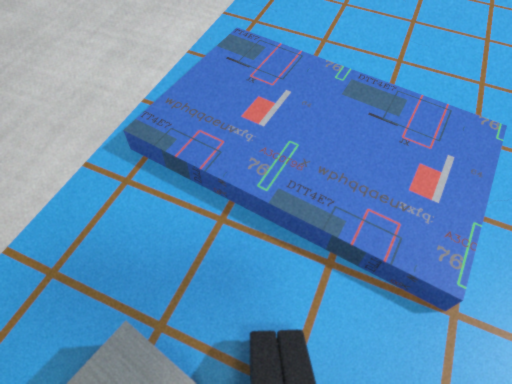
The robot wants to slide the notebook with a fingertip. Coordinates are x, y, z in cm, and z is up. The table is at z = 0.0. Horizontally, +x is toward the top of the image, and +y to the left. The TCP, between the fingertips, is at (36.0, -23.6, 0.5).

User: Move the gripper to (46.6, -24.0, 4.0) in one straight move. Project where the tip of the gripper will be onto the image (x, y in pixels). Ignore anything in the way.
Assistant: (285, 27)

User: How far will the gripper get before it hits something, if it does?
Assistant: All the way
